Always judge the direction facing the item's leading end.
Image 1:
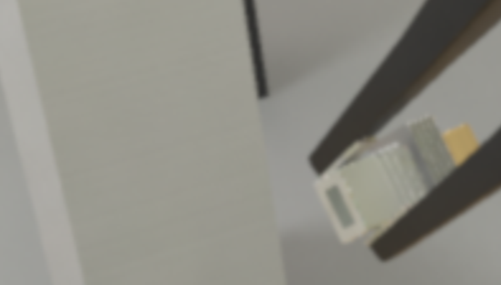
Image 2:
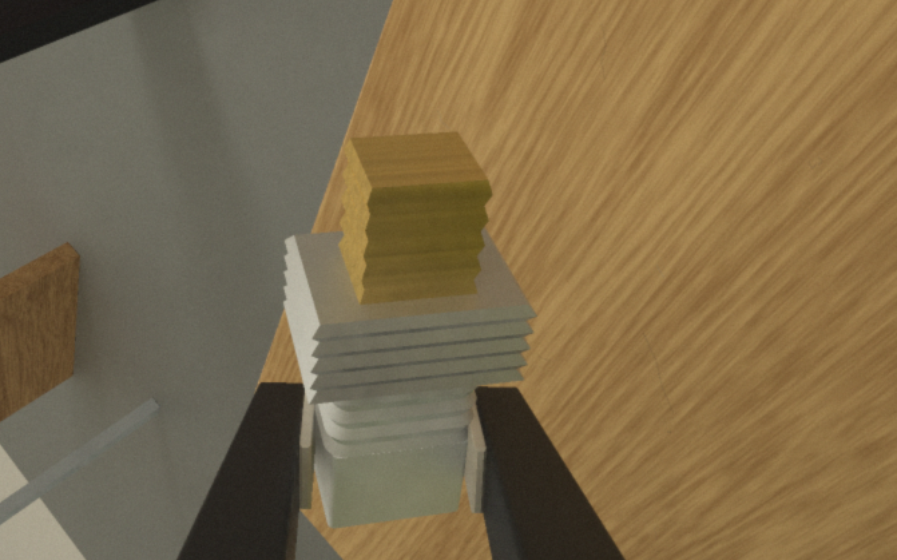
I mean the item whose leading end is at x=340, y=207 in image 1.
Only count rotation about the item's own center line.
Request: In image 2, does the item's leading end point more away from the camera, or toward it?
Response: away
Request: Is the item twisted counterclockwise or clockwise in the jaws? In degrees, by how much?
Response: clockwise, 13°
